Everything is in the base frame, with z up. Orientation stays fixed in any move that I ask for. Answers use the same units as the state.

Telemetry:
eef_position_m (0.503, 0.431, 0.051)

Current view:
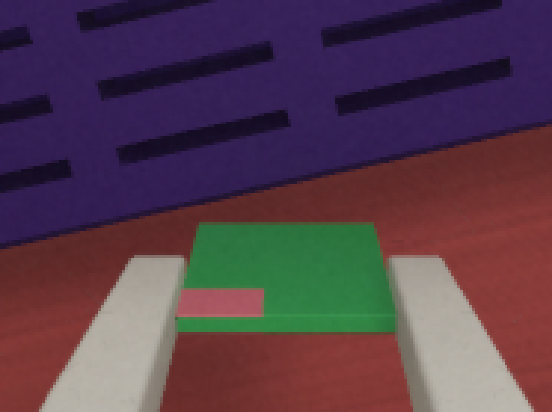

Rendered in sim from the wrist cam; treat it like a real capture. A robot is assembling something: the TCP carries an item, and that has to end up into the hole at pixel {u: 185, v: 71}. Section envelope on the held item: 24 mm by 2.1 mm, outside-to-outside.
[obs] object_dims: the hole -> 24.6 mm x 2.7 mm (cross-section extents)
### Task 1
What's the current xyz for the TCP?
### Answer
(0.503, 0.431, 0.051)

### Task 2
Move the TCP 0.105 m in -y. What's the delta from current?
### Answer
(0.000, -0.105, 0.000)
